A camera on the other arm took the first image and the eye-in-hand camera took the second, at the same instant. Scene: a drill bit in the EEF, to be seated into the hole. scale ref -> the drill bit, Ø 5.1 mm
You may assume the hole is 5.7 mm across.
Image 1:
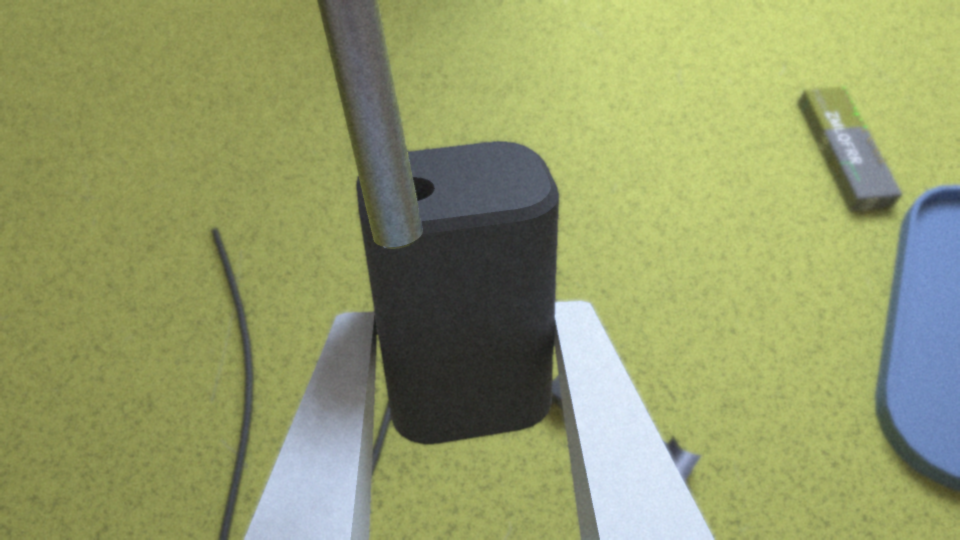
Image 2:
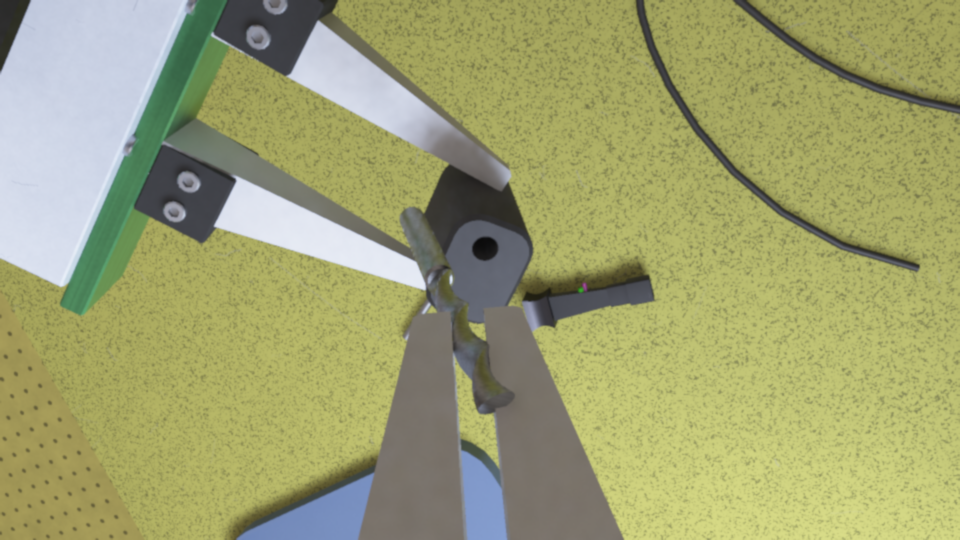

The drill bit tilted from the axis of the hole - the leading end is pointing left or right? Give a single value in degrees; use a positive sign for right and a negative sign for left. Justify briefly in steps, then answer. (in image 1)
Leading end at [399, 238]
20 mm back along its center line: [356, 41]
If it were straight, that would be at [375, 47]
The difference has a component of 19.3 px left
At about 11.68 px/mm, that's 19.3 / 11.68 = 1.7 mm
Its tail end leans asin(1.7 / 20) = 5° that way, so its leading end points right
Answer: +5
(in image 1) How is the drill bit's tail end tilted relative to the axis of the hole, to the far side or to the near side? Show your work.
Leading end at [399, 238]
20 mm back along its center line: [356, 41]
If it were straight, that would be at [375, 47]
The difference has a component of 10.4 px to the far side
At about 4.41 px/mm, that's 10.4 / 4.41 = 2.4 mm
Its tail end leans asin(2.4 / 20) = 7° that way, so its leading end points to the near side
Answer: Far side
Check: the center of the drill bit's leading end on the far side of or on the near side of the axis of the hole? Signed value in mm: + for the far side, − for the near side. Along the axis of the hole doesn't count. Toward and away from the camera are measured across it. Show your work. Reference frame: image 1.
Image 1: leading end at [399, 238], hole at [411, 189]
Image 2: leading end at [411, 217], hole at [485, 248]
Let g be the gap along the axis, d the offset away from image 1's camera, and s the offset to the right in image 1
s ≈ -2.0 mm
In image 1 it looks -4.8 mm out along the axis: 0.85 g + 0.53 d + 0.01 s = -4.8
In image 2 it looks -12.8 mm across the axis (right is positive): 0.78 d - 0.63 s = -12.8
Solving: g = 5.6 mm, d = -18.0 mm
Answer: -18.0
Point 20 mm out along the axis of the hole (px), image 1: [395, 32]
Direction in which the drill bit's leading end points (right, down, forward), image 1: [0.13, 0.84, 0.53]
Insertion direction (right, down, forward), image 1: [0.03, 0.79, 0.62]
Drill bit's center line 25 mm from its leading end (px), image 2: [434, 268]
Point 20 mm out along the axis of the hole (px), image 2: [495, 291]
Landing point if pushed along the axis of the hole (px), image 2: [411, 207]
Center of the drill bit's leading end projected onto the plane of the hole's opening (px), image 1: [404, 281]
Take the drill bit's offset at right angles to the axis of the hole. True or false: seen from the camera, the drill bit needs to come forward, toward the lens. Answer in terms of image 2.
False
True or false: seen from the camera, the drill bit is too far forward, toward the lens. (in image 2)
True
